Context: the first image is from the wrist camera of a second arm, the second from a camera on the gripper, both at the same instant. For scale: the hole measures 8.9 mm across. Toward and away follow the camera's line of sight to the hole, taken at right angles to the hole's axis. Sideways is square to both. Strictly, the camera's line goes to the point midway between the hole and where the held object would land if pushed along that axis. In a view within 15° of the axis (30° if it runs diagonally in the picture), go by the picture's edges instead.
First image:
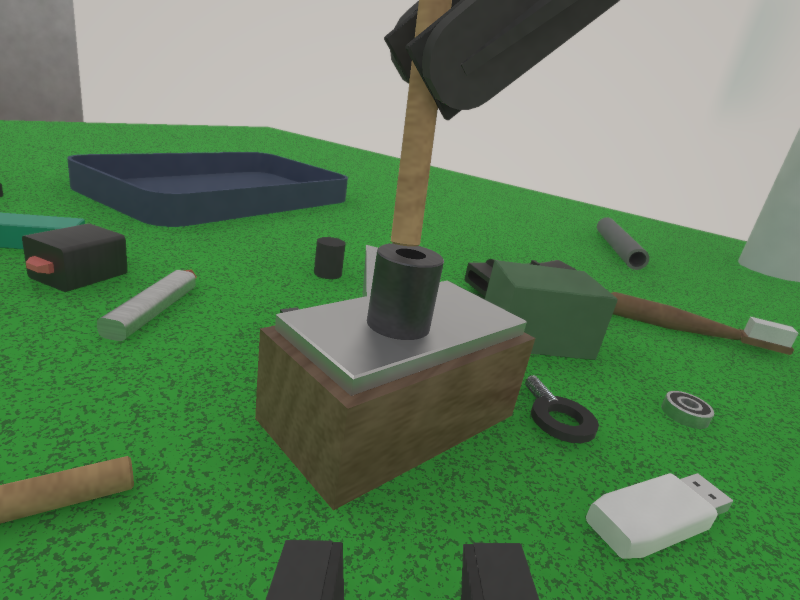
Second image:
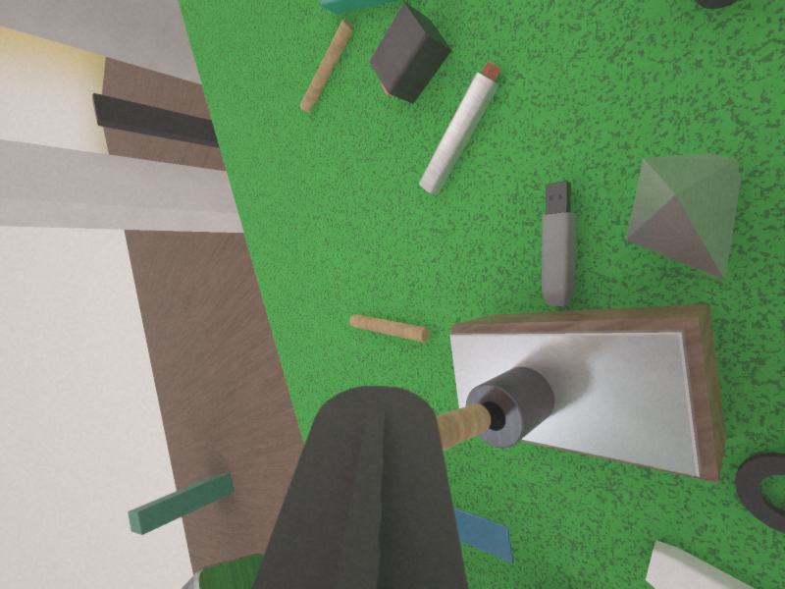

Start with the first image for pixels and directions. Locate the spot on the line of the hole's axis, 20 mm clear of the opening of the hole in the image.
(423, 184)
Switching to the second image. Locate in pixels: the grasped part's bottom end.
(478, 417)
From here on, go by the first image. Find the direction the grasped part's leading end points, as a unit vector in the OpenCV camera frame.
[-0.12, 0.97, 0.22]
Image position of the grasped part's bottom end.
(405, 244)
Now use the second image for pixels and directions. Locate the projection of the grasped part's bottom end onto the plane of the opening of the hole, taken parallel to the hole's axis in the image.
(484, 414)
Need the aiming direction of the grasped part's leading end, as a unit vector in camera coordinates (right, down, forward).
[0.65, 0.07, 0.76]
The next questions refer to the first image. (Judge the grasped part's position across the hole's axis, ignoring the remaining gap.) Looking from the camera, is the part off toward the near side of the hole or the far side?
Near side
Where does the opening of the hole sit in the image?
(410, 253)
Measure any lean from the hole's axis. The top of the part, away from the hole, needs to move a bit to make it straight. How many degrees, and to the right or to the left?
3° to the right
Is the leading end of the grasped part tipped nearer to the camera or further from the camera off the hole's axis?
nearer
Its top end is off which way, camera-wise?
Away from the camera.
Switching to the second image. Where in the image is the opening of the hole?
(492, 416)
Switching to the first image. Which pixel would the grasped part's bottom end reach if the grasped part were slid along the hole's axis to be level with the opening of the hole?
(403, 254)
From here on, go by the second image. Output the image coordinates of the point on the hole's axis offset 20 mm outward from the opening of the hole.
(453, 440)
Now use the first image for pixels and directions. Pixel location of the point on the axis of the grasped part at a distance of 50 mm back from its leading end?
(429, 52)
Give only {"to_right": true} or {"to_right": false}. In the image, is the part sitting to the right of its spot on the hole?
{"to_right": false}
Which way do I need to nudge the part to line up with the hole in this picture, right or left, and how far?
Right, 2 mm
